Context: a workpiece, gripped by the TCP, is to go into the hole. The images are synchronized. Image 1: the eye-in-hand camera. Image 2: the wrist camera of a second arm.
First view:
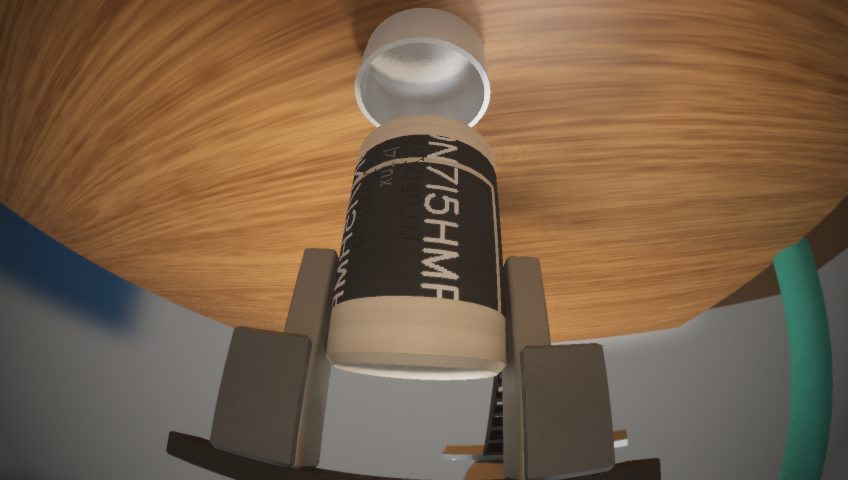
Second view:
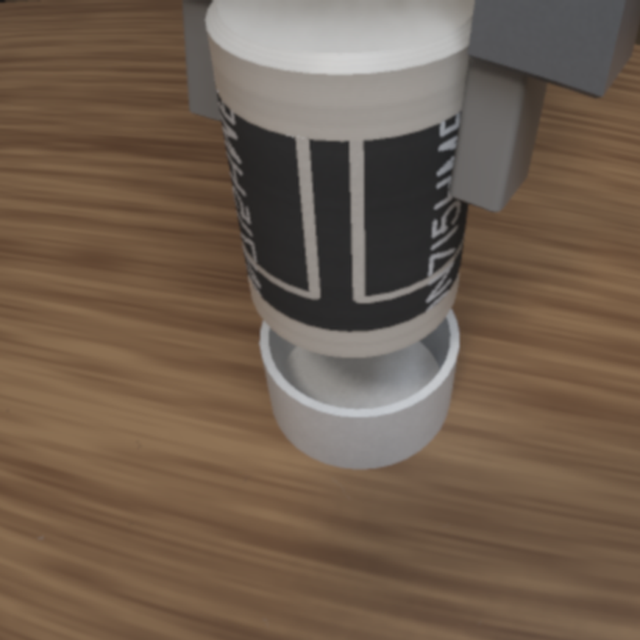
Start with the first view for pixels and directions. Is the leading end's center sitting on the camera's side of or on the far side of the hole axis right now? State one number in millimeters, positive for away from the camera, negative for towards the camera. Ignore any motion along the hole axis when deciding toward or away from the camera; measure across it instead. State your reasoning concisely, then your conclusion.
The first view: leading end at (426, 160), hole at (421, 95)
The second view: leading end at (354, 281), hole at (359, 332)
Let g be the gap along the axis, d the offset away from the first view's camera, and s the offset to the right in the first view
s ≈ 3.0 mm
In the first view it looks 20.5 mm out along the axis: 0.62 g + 0.78 d - 0.02 s = 20.5
In the second view it looks 10.6 mm out along the axis: 0.63 g - 0.65 d - 0.43 s = 10.6
Solving: g = 25.3 mm, d = 6.2 mm
=> +6.2
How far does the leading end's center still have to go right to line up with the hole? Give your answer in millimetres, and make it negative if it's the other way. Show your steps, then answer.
Leading end at (426, 160), hole at (421, 95)
Gap along the axis ≈ 25.2 mm
Pushed straight in, it lands at (429, 109)
Its miss has a component of 8.5 px right
Scale that way ≈ 2.8 px/mm
Offset = 8.5 / 2.8 = 3.0 mm
=> -3.0
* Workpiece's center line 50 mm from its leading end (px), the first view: (418, 317)
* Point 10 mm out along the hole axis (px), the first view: (420, 114)
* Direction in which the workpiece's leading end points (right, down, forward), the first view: [0.04, -0.89, 0.46]
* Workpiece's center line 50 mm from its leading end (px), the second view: (348, 70)
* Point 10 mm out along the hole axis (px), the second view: (358, 305)
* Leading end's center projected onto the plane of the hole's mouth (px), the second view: (356, 355)
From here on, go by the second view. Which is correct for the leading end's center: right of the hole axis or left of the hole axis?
Left
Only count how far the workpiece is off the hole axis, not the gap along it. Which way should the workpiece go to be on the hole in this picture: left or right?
right
